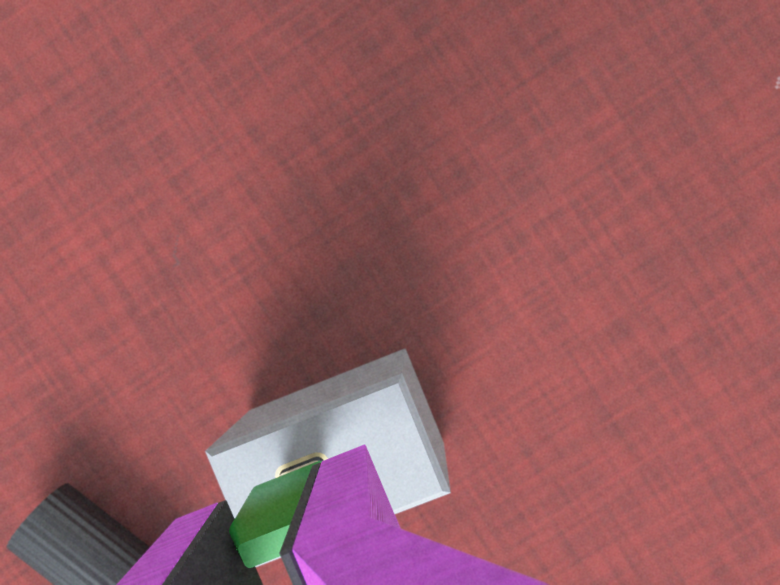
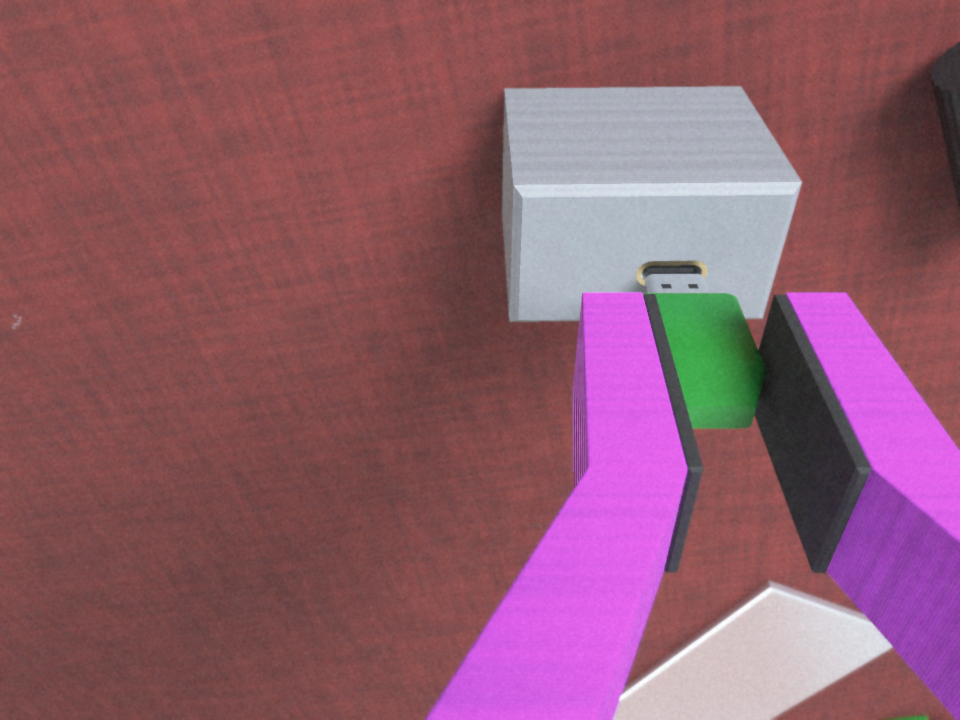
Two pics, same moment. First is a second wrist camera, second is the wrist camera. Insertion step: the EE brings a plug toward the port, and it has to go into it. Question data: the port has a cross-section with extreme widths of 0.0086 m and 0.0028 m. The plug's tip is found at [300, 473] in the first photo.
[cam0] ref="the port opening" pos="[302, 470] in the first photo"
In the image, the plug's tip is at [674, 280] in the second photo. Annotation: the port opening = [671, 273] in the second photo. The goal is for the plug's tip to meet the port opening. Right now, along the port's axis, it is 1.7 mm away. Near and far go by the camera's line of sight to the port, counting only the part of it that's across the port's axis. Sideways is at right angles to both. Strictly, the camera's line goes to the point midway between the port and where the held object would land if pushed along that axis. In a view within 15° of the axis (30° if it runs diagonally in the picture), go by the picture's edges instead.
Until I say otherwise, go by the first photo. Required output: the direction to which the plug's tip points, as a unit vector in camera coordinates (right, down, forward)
[0.01, -0.07, 1.00]

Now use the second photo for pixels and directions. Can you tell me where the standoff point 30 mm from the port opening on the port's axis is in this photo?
[722, 424]

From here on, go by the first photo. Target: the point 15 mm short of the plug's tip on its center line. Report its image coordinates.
[286, 507]

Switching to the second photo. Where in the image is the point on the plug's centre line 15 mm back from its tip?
[695, 346]

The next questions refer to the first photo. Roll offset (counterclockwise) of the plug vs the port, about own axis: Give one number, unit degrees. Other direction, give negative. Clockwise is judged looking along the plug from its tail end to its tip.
0.0

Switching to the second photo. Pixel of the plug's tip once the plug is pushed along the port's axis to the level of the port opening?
[671, 273]

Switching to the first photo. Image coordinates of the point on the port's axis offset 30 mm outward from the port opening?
[262, 543]

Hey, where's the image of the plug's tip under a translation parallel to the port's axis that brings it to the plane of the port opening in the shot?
[302, 470]

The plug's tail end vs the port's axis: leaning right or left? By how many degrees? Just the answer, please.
Right, 2.1°

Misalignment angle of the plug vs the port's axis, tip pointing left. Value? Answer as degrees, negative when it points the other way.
2.1
